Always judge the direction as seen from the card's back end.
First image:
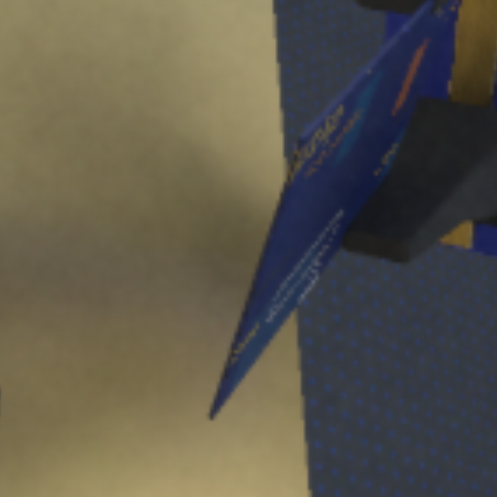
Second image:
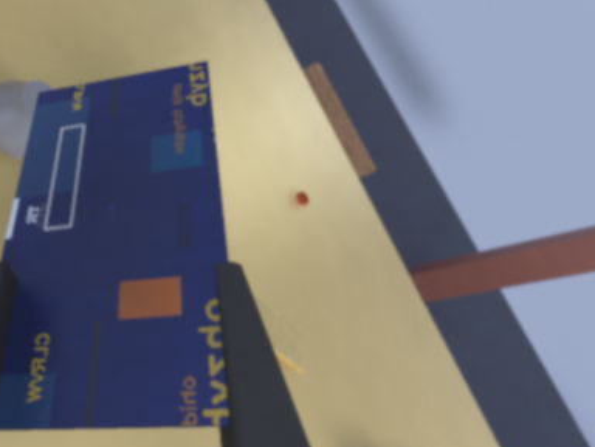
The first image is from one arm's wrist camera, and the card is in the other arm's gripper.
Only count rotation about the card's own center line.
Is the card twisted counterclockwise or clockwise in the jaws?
counterclockwise

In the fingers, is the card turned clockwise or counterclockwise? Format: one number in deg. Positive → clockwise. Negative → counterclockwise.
-16
